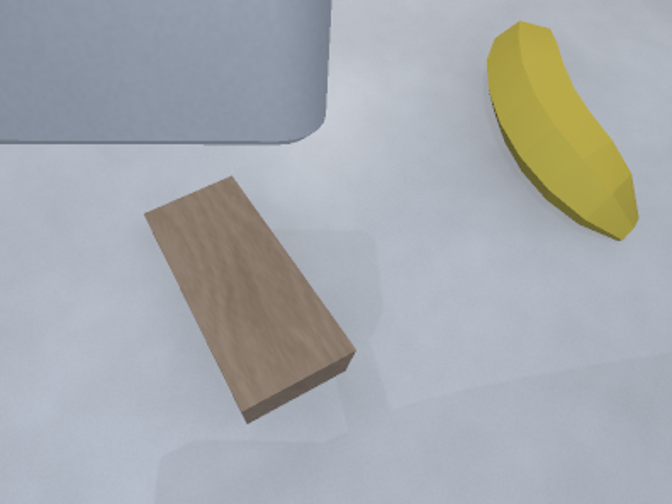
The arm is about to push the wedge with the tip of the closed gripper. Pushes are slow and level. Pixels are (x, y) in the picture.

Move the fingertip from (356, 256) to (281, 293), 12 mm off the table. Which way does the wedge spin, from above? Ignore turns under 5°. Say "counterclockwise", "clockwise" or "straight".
straight
